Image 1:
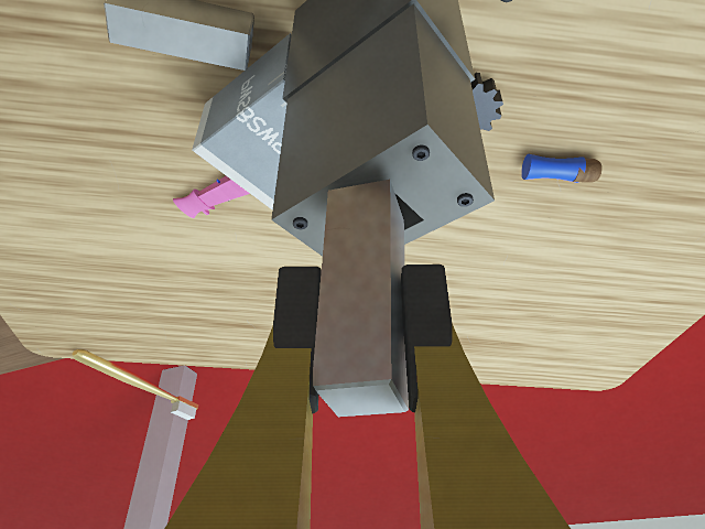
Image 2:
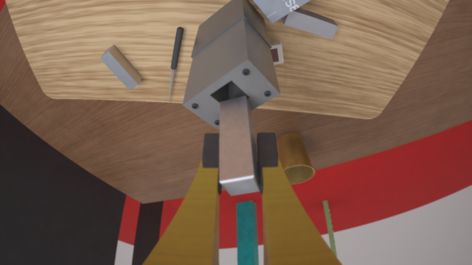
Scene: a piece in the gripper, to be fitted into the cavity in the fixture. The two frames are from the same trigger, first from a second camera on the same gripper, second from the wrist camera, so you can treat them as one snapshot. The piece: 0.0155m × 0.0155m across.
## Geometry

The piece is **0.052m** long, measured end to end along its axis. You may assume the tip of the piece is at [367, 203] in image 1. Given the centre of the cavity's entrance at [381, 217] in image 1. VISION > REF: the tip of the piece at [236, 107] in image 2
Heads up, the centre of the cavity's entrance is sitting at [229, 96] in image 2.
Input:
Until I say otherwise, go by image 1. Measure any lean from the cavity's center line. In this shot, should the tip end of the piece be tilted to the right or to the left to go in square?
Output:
It should be tilted to the left.

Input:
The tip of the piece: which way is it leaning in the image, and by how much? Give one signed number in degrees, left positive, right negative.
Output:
-2°

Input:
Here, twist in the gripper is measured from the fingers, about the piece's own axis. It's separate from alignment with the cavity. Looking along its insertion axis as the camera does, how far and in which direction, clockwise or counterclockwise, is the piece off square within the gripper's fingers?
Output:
It's 15° counterclockwise off square in the fingers.

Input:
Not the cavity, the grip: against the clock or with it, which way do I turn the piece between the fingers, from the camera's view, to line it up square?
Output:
with

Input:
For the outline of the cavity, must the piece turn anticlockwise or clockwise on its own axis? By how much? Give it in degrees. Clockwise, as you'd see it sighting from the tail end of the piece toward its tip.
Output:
23° anticlockwise

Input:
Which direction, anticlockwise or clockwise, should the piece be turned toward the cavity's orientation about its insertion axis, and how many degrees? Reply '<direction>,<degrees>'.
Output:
anticlockwise,23

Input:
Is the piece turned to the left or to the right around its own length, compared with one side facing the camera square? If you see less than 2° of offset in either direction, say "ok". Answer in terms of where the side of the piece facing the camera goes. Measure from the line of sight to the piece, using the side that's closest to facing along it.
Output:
Left

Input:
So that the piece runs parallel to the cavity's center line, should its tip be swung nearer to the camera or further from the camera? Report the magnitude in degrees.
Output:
1° further

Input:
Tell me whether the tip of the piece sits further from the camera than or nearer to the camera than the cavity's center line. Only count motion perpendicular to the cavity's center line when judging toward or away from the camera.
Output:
Nearer

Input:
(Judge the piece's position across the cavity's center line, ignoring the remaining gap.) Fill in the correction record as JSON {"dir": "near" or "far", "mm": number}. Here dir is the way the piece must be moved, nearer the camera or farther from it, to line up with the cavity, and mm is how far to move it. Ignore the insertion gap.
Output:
{"dir": "far", "mm": 7.4}
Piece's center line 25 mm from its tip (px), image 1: [364, 286]
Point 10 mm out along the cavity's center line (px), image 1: [382, 246]
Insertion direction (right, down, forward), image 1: [0.01, -0.80, 0.61]
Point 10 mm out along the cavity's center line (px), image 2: [229, 108]
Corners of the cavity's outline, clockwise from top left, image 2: [209, 95], [231, 80], [249, 97], [228, 110]
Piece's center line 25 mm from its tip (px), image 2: [238, 140]
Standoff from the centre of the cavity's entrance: 2.0 mm
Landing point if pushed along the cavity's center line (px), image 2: [236, 104]
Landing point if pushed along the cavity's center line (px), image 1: [367, 198]
